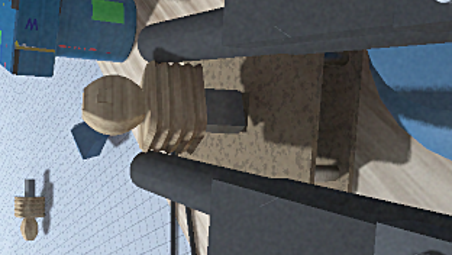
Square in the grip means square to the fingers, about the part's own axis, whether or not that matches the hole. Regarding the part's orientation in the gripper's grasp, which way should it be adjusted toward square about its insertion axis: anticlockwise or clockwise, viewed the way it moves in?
Clockwise

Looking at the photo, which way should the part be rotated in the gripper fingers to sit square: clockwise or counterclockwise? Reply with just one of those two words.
clockwise

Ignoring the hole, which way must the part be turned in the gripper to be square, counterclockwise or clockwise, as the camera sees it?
It must be turned clockwise in the gripper.

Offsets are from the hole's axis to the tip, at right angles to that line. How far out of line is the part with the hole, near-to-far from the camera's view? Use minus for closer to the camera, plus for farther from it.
-2.9 mm

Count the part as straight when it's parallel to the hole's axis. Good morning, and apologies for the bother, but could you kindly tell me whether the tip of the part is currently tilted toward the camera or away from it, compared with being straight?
Toward

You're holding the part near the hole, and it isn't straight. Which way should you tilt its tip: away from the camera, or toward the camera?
away

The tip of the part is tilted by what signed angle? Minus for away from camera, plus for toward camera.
+18.3°

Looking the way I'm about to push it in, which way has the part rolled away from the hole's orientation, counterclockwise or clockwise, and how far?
Counterclockwise, 28.3°.
